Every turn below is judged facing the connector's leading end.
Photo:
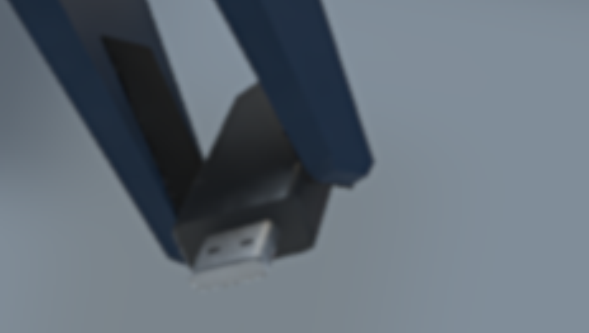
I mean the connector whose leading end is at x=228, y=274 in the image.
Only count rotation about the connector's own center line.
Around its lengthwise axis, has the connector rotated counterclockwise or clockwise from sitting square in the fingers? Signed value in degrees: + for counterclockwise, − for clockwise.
-17.1

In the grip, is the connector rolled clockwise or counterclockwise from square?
Clockwise
